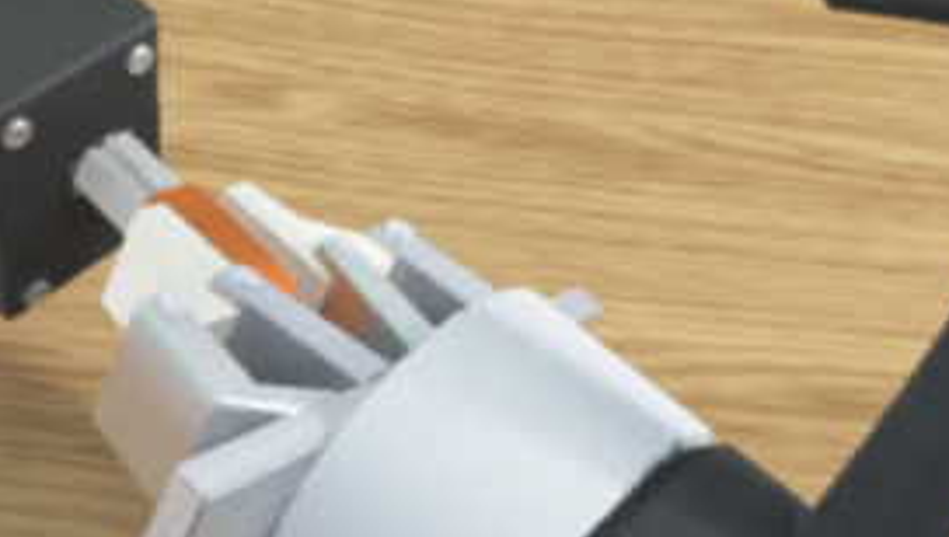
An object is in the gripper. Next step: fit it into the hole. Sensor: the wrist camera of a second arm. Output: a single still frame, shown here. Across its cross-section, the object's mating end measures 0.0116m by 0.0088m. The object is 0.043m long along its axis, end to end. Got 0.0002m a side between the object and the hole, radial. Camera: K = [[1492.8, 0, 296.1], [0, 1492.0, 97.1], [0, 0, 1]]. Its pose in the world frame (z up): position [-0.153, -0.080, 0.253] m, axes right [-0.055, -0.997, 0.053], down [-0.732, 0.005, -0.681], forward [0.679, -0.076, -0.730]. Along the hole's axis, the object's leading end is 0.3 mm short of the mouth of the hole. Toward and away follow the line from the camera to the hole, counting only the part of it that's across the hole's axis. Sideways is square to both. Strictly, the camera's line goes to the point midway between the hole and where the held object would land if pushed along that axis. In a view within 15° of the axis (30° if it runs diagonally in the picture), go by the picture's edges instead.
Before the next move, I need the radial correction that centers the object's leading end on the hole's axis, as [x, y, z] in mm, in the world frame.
[0.0, 0.0, -1.0]
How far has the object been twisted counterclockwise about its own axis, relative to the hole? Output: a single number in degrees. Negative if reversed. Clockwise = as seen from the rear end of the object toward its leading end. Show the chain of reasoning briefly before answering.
Across its leading end, its midline runs from [95, 179] to [114, 138]
Matched to the hole, that would run from [105, 175] to [104, 142]
So it's rolled about 27° clockwise
=> -27
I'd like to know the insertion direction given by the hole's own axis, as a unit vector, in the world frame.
[0.76, 0.65, 0.00]
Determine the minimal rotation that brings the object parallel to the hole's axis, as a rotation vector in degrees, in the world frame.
[-2, 2, 2]
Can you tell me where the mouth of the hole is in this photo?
[103, 161]
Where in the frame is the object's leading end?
[104, 159]
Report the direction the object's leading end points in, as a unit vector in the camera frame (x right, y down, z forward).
[-0.67, -0.60, 0.45]
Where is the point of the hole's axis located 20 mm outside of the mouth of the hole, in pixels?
[182, 233]
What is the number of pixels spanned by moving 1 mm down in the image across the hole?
6.0
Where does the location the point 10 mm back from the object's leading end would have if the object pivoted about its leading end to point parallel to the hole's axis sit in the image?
[143, 194]
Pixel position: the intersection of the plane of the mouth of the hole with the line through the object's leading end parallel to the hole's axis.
[103, 158]
